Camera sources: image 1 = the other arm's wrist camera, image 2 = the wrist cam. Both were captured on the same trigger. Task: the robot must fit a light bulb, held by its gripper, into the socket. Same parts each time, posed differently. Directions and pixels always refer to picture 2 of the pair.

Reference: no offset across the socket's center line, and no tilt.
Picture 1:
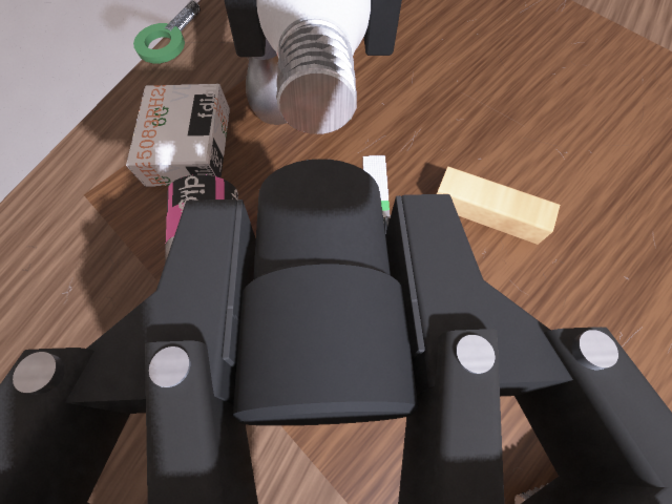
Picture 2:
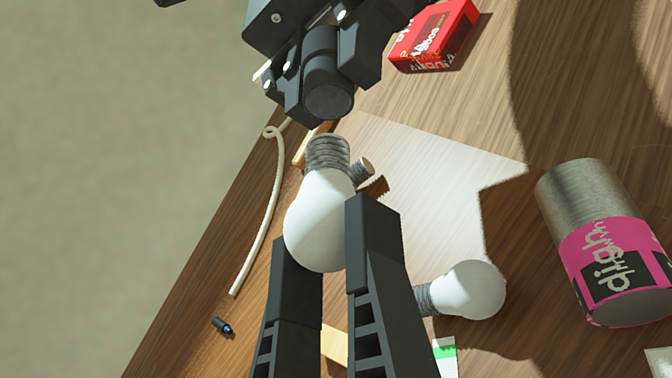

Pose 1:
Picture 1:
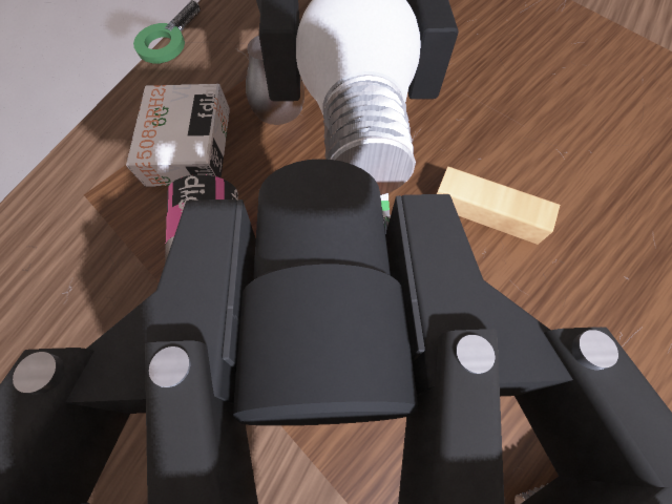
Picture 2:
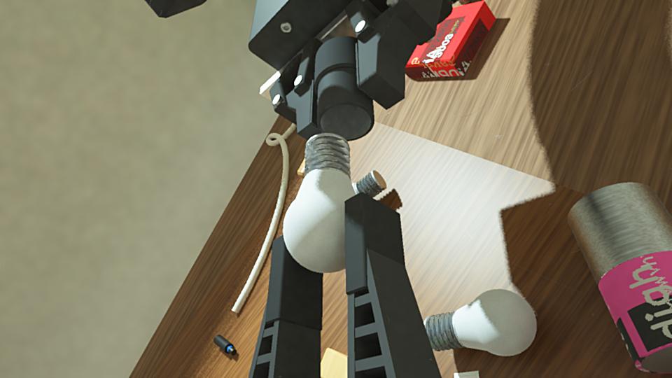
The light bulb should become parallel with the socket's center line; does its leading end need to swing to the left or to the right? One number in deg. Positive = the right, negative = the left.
0
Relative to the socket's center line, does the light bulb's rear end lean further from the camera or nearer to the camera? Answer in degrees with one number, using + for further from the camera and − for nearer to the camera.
0
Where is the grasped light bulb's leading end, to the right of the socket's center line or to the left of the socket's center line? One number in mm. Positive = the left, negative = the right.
6.7
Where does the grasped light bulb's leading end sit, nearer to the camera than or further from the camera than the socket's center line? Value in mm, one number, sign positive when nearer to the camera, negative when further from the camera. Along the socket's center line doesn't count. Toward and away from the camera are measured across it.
-6.9
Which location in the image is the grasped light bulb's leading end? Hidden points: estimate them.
[327, 146]
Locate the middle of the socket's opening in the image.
[345, 123]
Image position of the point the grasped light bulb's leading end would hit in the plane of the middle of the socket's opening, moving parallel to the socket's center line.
[327, 135]
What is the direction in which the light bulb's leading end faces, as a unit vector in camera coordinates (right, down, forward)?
[0.00, -0.82, 0.57]

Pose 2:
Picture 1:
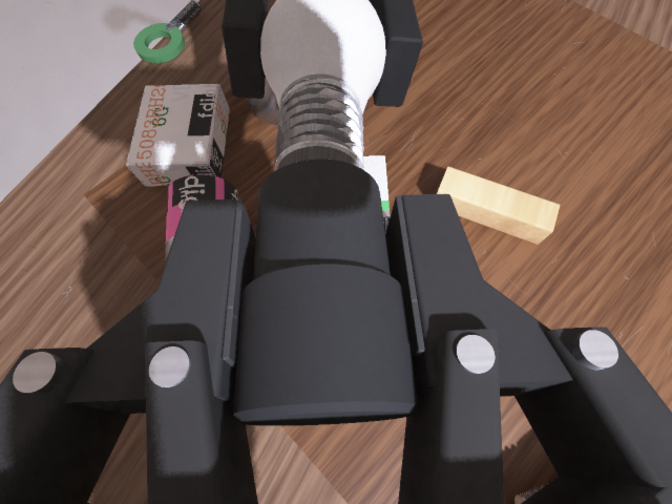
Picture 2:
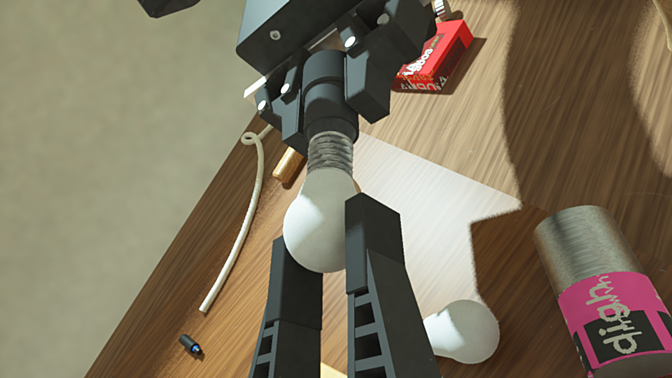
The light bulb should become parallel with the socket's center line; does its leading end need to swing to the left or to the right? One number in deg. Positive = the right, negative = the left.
-2
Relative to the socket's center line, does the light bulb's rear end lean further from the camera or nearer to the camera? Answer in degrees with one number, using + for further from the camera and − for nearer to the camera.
2
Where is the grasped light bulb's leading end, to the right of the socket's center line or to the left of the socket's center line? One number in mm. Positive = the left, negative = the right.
0.0
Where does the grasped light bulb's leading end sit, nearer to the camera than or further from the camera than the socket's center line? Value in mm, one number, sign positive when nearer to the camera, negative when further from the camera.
0.0
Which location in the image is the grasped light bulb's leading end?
[331, 144]
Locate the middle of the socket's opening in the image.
[331, 134]
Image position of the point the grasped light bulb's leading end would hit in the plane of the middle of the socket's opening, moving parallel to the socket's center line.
[331, 134]
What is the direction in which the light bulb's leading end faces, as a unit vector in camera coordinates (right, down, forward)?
[0.04, -0.84, 0.54]

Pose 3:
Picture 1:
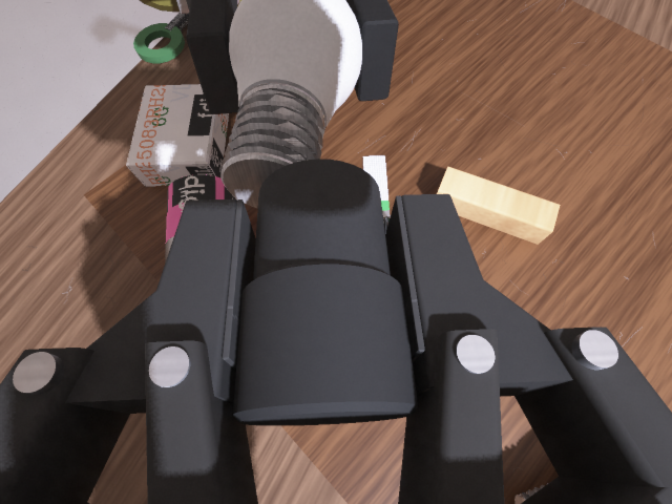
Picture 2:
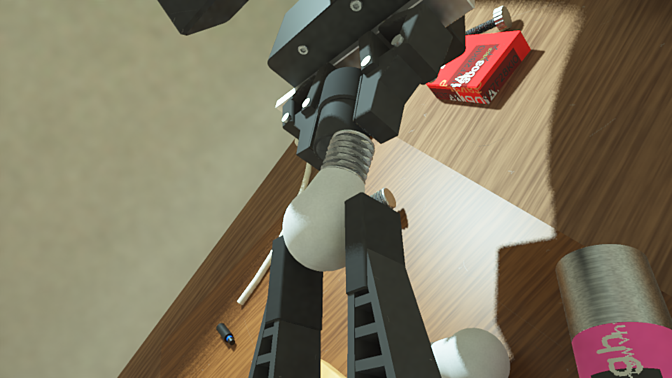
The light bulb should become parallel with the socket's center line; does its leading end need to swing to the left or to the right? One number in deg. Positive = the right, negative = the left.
-7
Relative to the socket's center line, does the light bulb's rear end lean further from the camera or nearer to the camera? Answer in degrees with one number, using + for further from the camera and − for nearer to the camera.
5
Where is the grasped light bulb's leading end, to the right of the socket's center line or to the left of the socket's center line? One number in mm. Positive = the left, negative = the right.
-4.5
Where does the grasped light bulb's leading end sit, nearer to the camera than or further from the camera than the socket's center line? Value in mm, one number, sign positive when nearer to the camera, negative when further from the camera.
8.0
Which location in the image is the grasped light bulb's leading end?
[353, 143]
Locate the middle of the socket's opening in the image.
[340, 152]
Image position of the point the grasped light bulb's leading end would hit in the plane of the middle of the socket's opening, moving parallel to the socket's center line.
[354, 140]
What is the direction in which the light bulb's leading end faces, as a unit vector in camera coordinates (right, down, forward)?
[0.28, -0.84, 0.47]

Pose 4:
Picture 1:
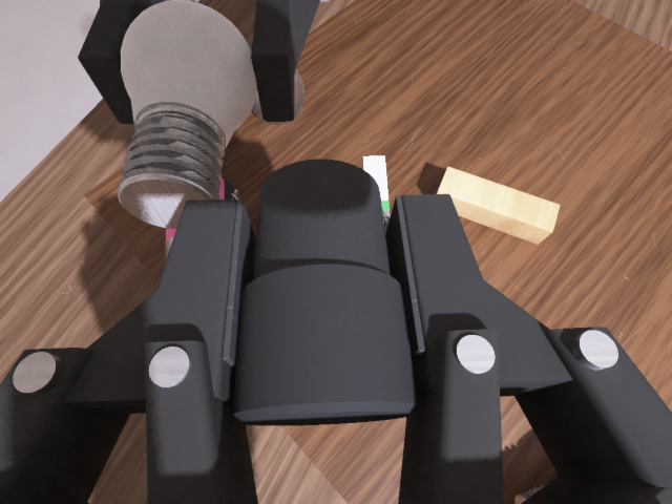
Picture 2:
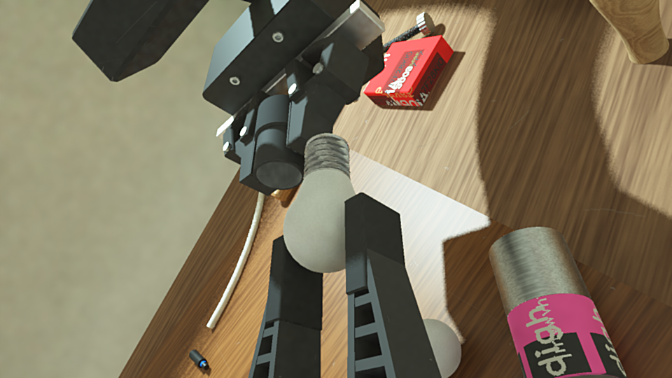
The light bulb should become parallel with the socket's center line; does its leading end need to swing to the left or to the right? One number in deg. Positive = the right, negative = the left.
0
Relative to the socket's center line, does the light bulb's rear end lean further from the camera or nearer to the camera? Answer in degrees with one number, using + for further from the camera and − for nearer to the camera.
0
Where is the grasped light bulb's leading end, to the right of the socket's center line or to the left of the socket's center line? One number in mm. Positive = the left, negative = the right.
-18.2
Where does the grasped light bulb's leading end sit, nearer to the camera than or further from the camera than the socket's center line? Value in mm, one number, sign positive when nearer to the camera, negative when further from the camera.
20.2
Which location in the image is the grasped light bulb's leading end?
[327, 147]
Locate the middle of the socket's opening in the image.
[279, 175]
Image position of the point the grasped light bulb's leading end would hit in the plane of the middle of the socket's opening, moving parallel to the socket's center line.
[327, 146]
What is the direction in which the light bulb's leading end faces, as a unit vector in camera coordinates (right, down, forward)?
[-0.01, -0.82, 0.57]
